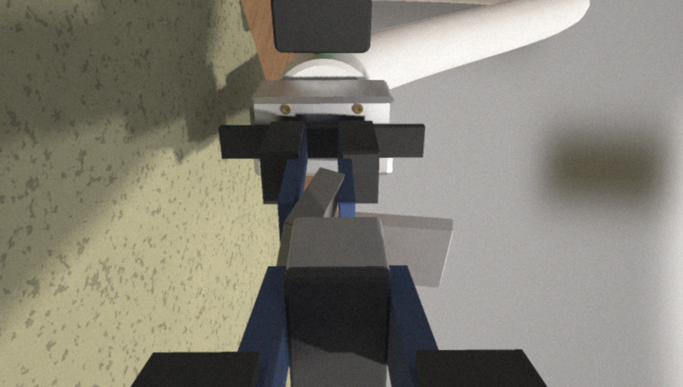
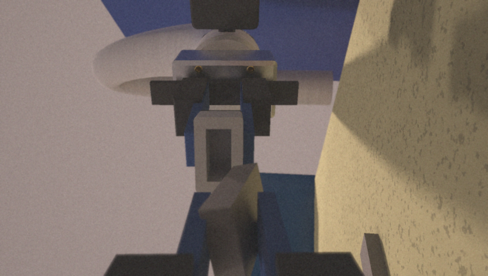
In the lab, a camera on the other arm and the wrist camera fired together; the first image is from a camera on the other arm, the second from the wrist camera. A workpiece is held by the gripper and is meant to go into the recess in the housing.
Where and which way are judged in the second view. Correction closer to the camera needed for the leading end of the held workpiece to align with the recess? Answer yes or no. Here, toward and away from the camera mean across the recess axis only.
Yes

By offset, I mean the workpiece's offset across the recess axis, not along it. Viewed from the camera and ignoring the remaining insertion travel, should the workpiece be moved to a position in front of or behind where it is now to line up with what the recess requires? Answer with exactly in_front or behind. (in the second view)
in_front

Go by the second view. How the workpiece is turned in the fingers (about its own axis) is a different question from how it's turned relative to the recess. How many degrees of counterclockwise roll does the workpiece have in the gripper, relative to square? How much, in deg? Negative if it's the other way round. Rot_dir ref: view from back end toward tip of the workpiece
12

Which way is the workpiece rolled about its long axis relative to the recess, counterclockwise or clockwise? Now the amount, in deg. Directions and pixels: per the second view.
Counterclockwise, 12°

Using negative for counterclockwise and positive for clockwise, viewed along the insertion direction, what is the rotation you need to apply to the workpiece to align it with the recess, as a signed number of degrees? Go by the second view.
+12°

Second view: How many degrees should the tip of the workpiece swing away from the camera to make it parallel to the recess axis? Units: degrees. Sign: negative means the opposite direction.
0

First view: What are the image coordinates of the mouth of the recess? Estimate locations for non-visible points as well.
(337, 275)

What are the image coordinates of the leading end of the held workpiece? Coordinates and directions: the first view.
(293, 257)

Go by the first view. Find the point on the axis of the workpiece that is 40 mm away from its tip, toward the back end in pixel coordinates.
(326, 197)

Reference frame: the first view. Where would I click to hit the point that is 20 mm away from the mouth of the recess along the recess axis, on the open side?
(337, 233)

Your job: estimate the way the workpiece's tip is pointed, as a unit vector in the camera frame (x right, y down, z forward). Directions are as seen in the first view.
[-0.21, 0.43, -0.88]

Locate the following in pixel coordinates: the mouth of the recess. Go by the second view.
(218, 155)

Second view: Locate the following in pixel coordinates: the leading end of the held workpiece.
(251, 191)

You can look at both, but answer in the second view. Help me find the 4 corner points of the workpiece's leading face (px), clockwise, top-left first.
(234, 166), (256, 163), (267, 216), (246, 218)

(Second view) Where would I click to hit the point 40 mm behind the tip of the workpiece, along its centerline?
(224, 245)

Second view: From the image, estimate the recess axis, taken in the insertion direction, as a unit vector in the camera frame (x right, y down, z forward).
[-0.02, -0.21, 0.98]

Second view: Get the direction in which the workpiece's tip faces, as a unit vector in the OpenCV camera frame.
[0.20, -0.21, 0.96]

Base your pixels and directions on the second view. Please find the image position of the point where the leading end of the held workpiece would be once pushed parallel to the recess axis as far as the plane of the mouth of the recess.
(249, 174)

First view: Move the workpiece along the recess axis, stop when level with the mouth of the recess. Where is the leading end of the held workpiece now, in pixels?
(286, 303)

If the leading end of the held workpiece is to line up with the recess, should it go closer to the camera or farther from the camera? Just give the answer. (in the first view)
Closer

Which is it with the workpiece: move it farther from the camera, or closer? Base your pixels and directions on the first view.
Move it closer to the camera, 9.4 mm.
